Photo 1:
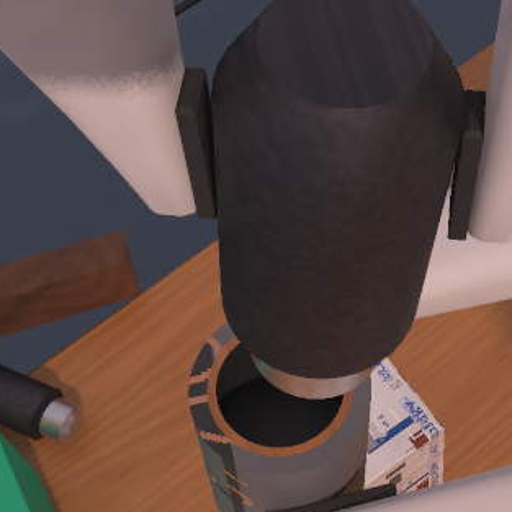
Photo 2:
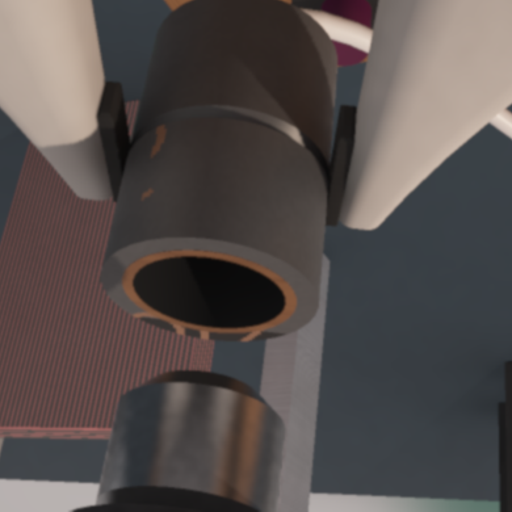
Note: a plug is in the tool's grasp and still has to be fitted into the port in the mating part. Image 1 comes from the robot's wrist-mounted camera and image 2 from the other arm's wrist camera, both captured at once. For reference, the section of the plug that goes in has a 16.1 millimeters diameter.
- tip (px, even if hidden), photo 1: (314, 345)
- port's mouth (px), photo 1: (280, 386)
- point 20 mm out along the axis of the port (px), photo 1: (273, 316)
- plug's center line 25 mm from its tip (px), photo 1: (325, 235)
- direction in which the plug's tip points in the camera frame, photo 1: [-0.08, 0.57, 0.82]
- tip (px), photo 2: (204, 396)
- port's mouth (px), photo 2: (208, 294)
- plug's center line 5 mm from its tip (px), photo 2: (196, 446)
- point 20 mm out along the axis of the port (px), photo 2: (180, 479)
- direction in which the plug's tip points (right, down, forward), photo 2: [0.13, -0.80, 0.59]
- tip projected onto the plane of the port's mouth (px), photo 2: (222, 276)
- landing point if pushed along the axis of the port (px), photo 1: (315, 388)

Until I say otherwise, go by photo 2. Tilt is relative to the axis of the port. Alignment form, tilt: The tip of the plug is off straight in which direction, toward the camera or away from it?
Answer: The tip is off straight by 3° away from the camera.

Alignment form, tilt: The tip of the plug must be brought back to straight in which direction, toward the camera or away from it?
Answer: The tip must be brought back 3° toward the camera.

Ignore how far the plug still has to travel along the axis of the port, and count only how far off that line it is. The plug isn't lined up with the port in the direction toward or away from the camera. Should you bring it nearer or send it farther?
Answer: Farther

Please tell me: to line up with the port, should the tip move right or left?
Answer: left

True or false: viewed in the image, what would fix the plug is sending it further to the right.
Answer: False

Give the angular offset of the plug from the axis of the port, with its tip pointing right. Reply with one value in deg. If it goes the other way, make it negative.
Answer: 0

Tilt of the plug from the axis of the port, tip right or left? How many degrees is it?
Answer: 0°

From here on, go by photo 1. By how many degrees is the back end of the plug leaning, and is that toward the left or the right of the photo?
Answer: 3°, toward the right.

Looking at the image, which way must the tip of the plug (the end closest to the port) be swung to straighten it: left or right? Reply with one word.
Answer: right
